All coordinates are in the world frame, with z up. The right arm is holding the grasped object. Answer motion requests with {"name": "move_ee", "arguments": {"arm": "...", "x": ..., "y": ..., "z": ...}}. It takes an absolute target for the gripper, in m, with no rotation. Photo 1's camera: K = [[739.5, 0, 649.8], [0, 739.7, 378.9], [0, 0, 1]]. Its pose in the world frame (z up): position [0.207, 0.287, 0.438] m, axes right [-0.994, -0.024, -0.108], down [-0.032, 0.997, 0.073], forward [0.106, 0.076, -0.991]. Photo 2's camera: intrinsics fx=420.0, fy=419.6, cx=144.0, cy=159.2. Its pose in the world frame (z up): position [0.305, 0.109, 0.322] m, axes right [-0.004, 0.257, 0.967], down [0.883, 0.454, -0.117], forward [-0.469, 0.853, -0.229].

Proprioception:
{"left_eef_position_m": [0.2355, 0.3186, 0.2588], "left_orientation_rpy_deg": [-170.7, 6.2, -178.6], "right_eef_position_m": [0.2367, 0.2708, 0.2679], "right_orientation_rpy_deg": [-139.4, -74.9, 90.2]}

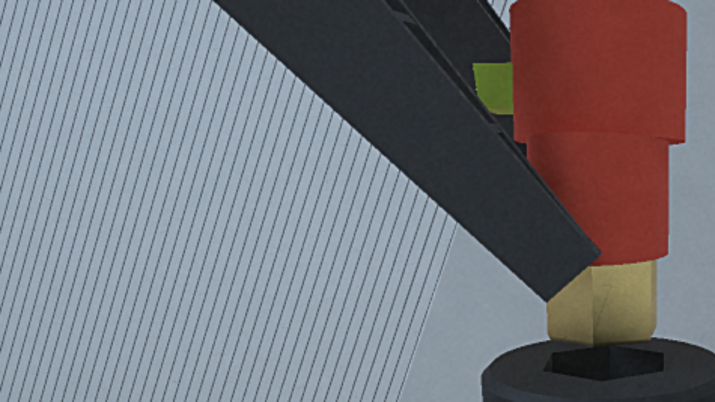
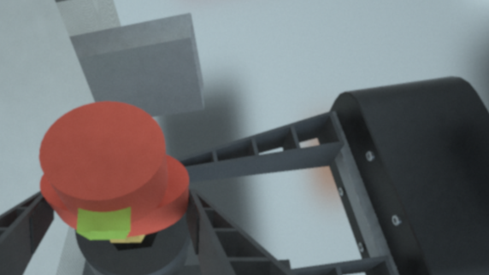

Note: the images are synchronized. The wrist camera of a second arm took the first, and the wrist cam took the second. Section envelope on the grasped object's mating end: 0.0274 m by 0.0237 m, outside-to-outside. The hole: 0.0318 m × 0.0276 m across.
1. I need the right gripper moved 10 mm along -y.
{"name": "move_ee", "arguments": {"arm": "right", "x": 0.2367, "y": 0.2608, "z": 0.2679}}
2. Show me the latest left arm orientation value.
[-170.7, 6.2, -178.6]
